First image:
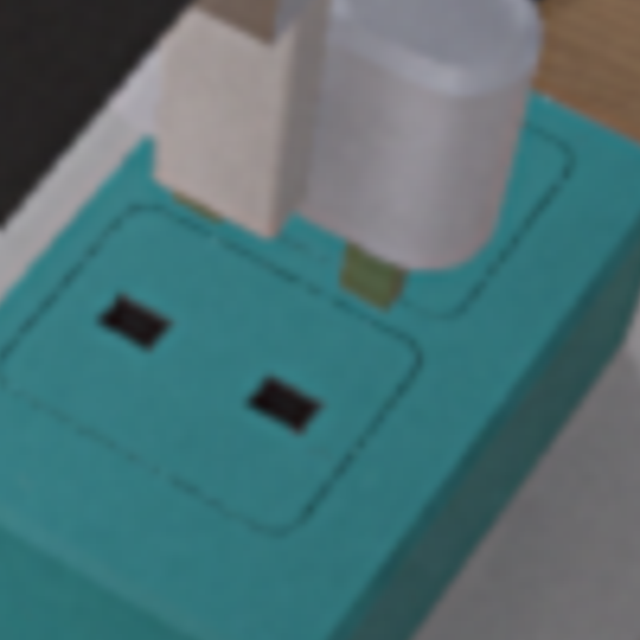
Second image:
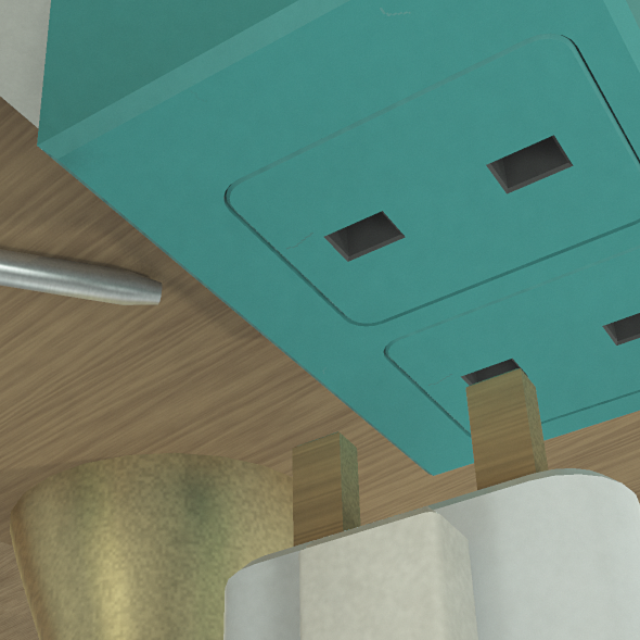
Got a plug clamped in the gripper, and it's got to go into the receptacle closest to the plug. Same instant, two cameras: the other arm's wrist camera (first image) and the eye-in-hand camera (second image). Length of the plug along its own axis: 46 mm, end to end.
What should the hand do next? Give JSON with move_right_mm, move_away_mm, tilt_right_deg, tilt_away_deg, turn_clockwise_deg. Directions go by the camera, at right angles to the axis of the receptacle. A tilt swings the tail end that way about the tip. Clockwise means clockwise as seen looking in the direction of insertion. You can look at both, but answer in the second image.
{"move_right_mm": 7.1, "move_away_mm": -3.1, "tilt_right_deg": 1, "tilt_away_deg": 3, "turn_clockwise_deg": 0}
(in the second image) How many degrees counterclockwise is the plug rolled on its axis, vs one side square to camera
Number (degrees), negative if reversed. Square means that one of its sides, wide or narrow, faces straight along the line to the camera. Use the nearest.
+25
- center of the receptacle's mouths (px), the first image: (209, 362)
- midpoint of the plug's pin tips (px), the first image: (287, 246)
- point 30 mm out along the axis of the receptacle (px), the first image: (230, 198)
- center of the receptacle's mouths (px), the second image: (444, 202)
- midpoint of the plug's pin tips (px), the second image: (408, 415)
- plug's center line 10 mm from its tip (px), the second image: (415, 493)
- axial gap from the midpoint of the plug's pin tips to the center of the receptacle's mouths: 26.9 mm
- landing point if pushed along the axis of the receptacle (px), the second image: (388, 227)
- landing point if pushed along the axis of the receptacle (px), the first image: (262, 390)
